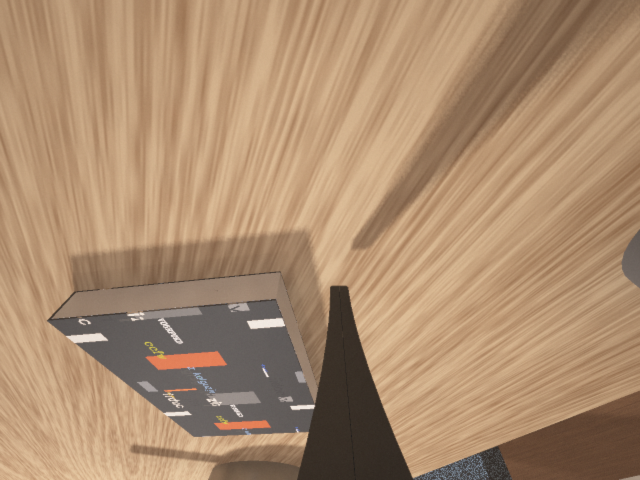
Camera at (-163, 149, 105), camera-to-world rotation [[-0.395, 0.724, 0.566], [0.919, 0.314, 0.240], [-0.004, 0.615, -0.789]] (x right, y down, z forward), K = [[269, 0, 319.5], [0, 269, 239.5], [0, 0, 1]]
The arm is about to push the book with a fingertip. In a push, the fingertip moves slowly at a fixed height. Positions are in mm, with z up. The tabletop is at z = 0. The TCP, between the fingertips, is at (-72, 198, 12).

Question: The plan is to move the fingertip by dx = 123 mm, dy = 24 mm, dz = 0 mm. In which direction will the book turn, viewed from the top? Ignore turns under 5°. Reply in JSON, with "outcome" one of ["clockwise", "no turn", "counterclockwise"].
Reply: {"outcome": "clockwise"}

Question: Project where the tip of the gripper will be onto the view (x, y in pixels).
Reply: (298, 393)

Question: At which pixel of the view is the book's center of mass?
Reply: (225, 376)
